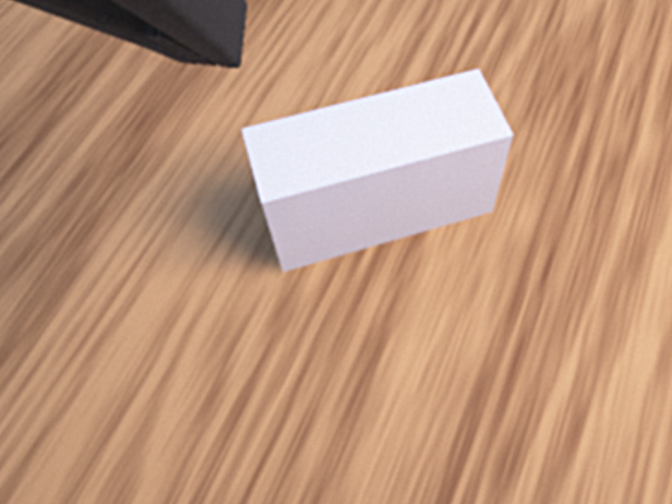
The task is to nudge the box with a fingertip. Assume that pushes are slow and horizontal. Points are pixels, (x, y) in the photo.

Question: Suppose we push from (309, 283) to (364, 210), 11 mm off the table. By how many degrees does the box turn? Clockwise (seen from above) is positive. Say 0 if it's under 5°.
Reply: 23
